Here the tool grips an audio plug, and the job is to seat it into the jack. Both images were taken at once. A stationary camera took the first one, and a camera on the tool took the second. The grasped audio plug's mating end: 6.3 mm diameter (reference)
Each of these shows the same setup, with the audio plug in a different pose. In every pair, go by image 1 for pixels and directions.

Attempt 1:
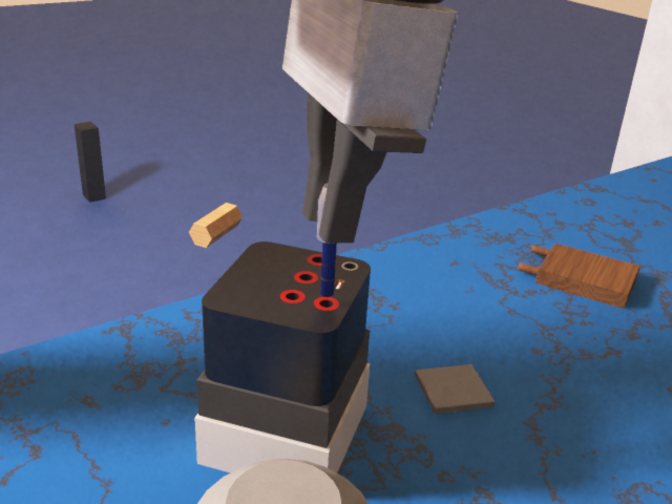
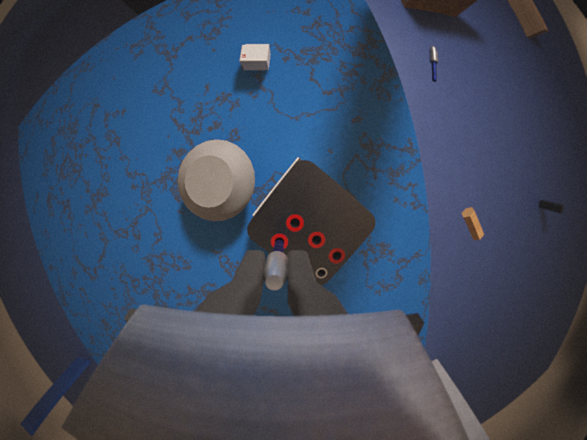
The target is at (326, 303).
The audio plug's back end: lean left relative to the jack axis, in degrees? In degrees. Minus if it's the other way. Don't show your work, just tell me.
0

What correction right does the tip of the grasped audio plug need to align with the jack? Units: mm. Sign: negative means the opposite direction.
0

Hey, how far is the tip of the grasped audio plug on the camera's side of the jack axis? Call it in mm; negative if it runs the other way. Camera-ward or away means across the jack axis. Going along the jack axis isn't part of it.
0

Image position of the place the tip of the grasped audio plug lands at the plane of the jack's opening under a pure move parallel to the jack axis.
(326, 303)

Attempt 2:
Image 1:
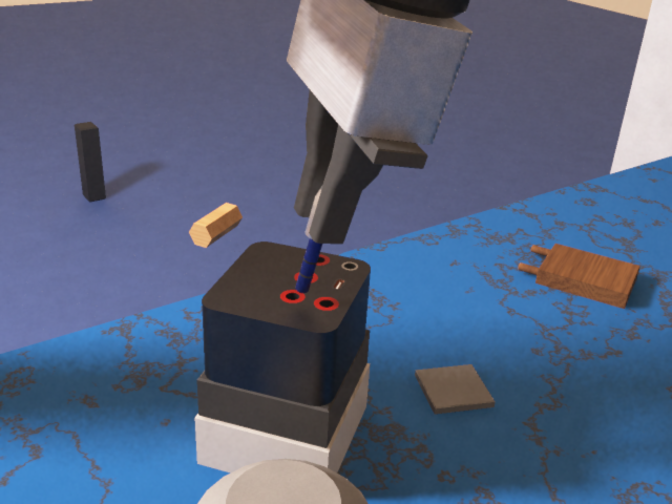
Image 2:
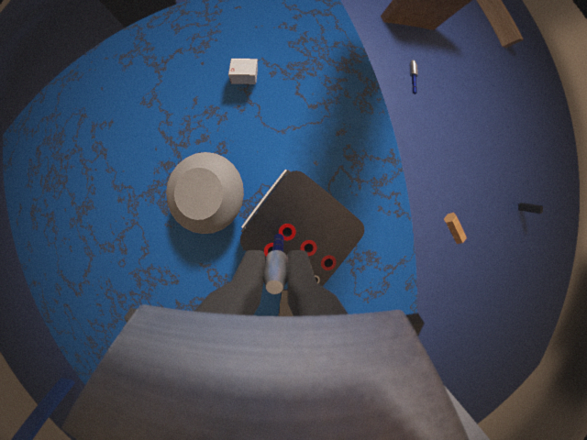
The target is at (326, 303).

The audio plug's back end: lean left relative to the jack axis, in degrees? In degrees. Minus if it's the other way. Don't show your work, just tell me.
-12

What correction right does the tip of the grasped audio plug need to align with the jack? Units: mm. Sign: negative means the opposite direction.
12

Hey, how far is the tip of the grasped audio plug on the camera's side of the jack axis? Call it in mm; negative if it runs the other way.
0

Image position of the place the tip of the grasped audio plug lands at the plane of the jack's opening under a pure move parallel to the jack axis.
(301, 302)
